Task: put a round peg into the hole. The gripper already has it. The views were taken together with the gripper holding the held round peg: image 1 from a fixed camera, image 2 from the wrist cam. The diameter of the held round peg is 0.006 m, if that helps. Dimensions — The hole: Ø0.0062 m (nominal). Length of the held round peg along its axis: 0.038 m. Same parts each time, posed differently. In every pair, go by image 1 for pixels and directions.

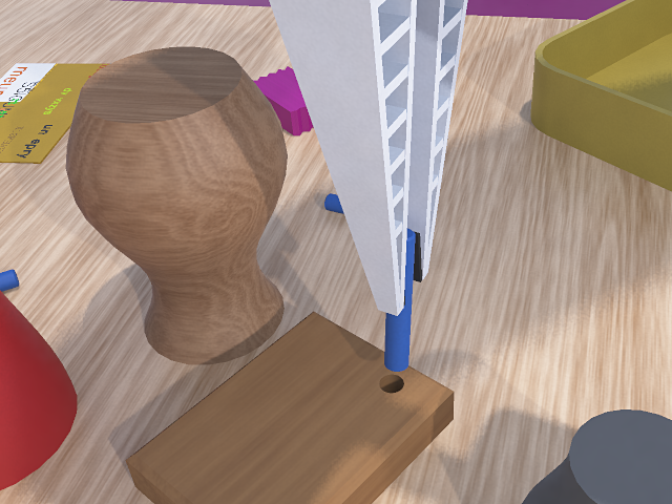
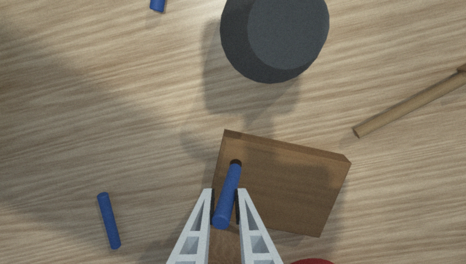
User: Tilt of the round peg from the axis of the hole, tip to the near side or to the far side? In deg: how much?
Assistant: near side, 6 degrees
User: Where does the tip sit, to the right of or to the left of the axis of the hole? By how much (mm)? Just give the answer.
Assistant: right, 1 mm
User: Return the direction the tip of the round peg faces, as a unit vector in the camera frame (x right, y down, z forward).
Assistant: [0.01, 0.85, 0.53]
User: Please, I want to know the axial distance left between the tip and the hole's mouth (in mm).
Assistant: 7 mm

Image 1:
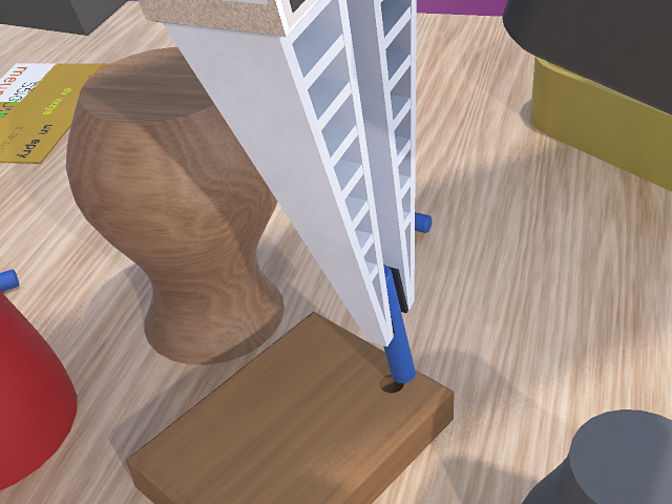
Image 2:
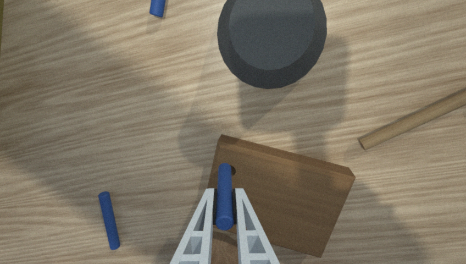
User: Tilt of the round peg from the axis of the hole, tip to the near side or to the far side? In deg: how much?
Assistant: far side, 7 degrees
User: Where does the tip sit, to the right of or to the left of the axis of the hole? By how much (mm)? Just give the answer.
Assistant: right, 3 mm
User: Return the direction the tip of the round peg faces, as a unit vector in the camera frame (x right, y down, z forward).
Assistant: [0.21, 0.69, 0.69]
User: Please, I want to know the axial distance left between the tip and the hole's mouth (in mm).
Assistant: 3 mm

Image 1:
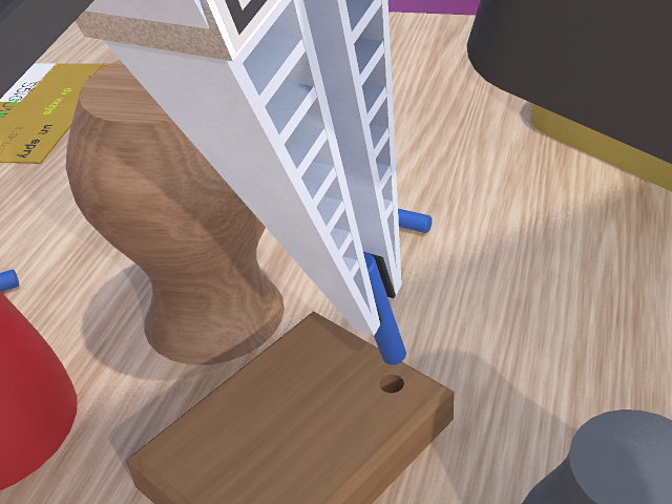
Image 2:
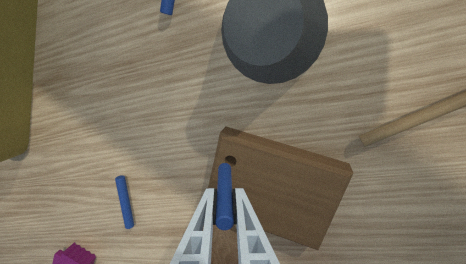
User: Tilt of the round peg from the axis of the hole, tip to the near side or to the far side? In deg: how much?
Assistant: far side, 13 degrees
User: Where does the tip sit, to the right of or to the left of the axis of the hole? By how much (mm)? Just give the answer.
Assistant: right, 1 mm
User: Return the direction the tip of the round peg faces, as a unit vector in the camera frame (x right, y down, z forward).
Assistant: [0.24, 0.61, 0.75]
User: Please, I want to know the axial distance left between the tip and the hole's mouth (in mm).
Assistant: 11 mm

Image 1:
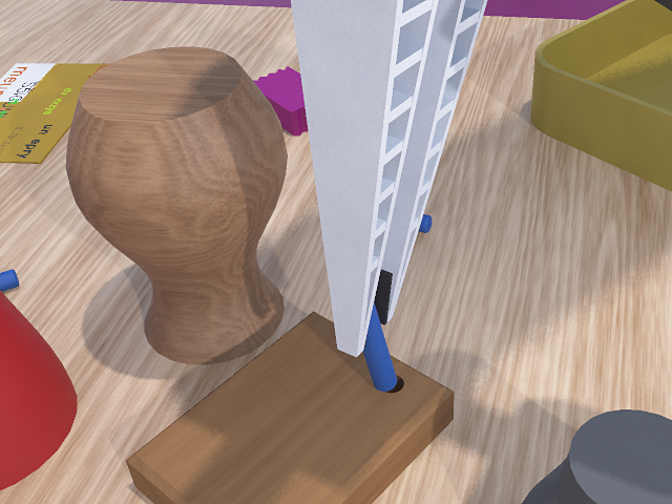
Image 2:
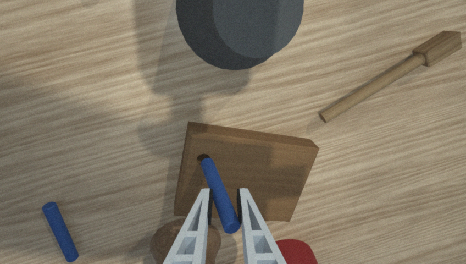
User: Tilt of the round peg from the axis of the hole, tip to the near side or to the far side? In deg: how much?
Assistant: far side, 5 degrees
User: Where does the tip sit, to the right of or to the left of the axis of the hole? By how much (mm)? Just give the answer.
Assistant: left, 1 mm
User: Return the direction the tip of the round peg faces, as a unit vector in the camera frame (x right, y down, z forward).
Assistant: [0.23, 0.71, 0.67]
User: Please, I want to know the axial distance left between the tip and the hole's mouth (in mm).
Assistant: 1 mm

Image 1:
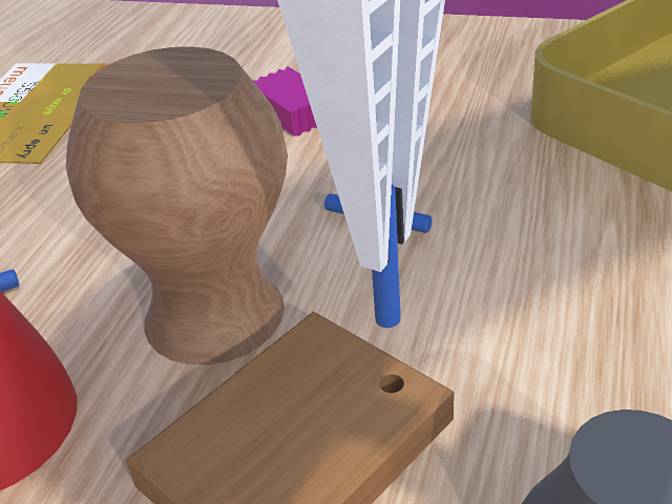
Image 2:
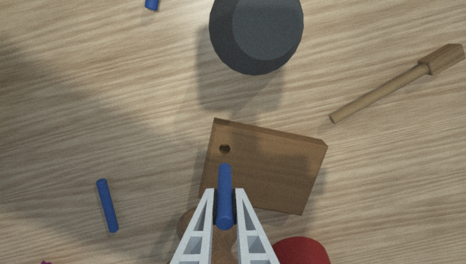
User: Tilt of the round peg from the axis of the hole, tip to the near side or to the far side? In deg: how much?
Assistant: 0 degrees
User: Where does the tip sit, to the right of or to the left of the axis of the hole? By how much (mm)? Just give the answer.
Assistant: 0 mm
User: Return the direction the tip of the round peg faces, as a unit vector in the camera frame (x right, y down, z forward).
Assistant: [0.08, 0.78, 0.62]
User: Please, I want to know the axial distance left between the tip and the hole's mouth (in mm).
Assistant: 22 mm

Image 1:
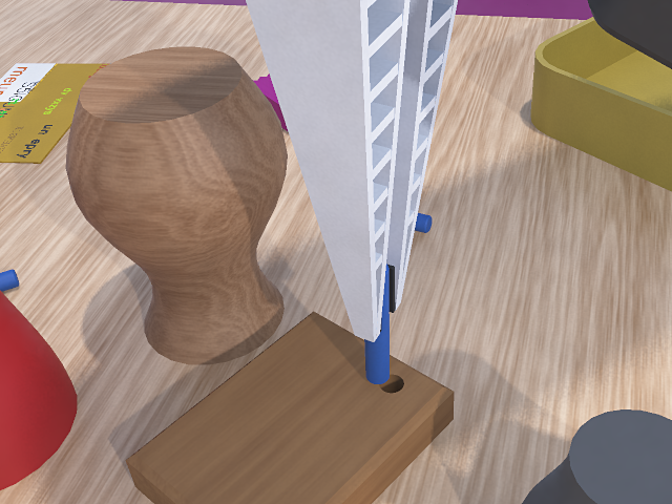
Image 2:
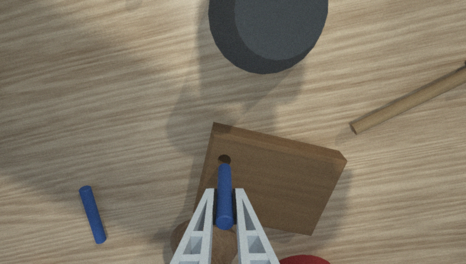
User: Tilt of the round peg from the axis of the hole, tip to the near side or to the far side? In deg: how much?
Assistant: far side, 4 degrees
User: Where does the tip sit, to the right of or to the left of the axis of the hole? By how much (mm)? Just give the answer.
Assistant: left, 3 mm
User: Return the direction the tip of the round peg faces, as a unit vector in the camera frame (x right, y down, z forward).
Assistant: [0.05, 0.74, 0.67]
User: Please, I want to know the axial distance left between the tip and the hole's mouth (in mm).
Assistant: 1 mm
